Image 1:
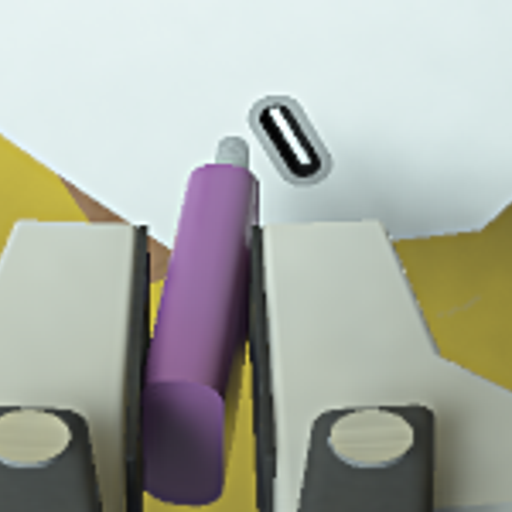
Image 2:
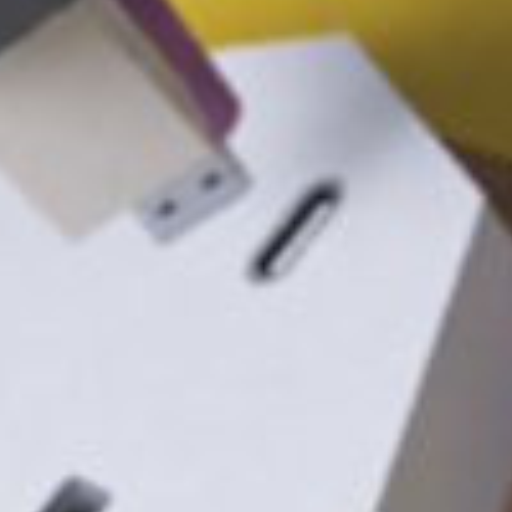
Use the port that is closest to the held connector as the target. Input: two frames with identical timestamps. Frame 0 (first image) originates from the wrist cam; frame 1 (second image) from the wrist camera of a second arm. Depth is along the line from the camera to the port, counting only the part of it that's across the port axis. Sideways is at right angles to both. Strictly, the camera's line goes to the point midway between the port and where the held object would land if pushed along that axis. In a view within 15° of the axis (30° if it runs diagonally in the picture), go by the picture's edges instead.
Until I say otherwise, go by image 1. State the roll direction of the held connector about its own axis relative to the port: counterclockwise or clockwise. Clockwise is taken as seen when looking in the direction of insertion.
Clockwise
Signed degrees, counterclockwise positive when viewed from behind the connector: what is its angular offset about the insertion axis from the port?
-26.8
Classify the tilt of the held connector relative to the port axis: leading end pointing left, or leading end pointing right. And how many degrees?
Right, 7.2°
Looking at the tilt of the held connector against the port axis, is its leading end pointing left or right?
Right
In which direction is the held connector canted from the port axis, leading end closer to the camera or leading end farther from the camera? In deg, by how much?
Closer, 2.8°
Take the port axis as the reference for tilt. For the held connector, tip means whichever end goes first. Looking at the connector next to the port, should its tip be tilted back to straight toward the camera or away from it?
Its tip should be tilted back away from the camera.
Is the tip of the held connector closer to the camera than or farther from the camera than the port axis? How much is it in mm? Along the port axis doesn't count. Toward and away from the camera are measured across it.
Closer, 4 mm
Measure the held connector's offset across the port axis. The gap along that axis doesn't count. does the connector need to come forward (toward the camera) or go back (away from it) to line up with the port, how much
back, 4 mm
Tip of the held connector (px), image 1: (233, 173)
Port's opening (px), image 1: (290, 141)
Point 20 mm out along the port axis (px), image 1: (304, 274)
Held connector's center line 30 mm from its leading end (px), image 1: (185, 432)
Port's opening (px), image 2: (295, 231)
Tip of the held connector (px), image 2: (204, 211)
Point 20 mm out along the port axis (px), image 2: (151, 58)
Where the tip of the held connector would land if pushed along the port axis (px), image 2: (277, 296)
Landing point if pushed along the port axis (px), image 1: (231, 110)
